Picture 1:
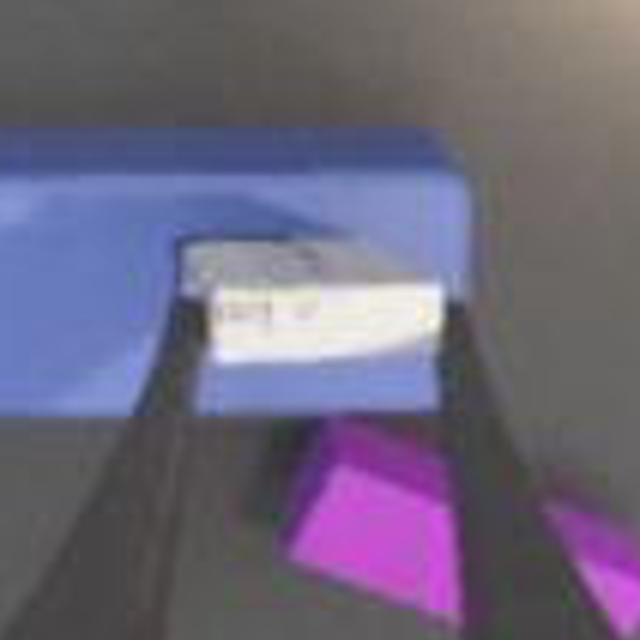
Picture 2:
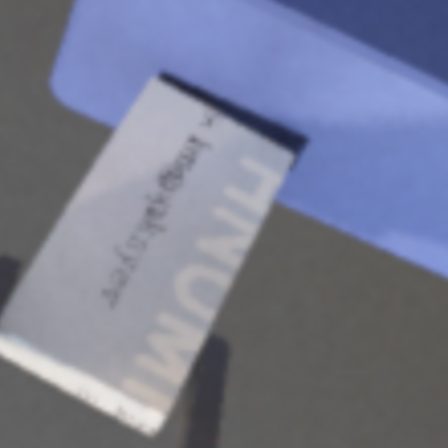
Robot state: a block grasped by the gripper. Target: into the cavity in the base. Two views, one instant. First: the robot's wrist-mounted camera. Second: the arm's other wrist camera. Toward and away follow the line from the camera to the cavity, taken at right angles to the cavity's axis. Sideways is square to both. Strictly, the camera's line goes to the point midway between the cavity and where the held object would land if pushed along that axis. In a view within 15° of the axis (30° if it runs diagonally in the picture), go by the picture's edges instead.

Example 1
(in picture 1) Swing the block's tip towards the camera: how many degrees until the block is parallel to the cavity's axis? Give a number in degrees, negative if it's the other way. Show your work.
Tip at x=273, y=267
50 mm back along its center line: x=326, y=319
If it were straight, that would be at x=284, y=398
The difference has a component of 71.6 px nearer to the camera
At about 7.63 px/mm, that's 71.6 / 7.63 = 9.4 mm
Its rear end leans asin(9.4 / 50) = 11° that way, so its tip points further from the camera
Answer: 11
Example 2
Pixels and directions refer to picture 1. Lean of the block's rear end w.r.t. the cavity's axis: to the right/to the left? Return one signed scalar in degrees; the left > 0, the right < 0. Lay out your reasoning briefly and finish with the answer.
Tip at x=273, y=267
50 mm back along its center line: x=326, y=319
If it were straight, that would be at x=284, y=398
The difference has a component of 47.3 px to the right
At about 8.25 px/mm, that's 47.3 / 8.25 = 5.7 mm
Its rear end leans asin(5.7 / 50) = 7° that way, so its tip points to the left
Answer: -7
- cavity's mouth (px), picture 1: x=265, y=264
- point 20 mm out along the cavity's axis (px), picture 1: x=268, y=308
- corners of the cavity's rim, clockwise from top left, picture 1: x=173, y=237, x=356, y=235, x=355, y=291, x=174, y=293
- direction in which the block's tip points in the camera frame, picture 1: [-0.16, -0.16, 0.97]
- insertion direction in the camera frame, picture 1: [-0.06, -0.35, 0.93]
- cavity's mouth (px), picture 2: x=227, y=121
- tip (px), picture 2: x=217, y=127
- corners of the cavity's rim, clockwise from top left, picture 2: x=161, y=69, x=311, y=138, x=291, y=172, x=146, y=106
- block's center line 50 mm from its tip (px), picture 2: x=82, y=370
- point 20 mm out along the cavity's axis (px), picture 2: x=196, y=200
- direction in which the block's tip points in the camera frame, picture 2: [0.30, -0.74, 0.60]
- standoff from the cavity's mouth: 2.2 mm
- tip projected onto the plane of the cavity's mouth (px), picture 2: x=221, y=119
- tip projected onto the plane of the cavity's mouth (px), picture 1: x=272, y=263
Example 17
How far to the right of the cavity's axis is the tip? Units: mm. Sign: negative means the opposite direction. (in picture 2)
-1.2
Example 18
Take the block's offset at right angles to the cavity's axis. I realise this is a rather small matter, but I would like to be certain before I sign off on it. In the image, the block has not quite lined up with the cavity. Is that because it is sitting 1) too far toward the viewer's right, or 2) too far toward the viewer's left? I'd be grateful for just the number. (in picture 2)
2
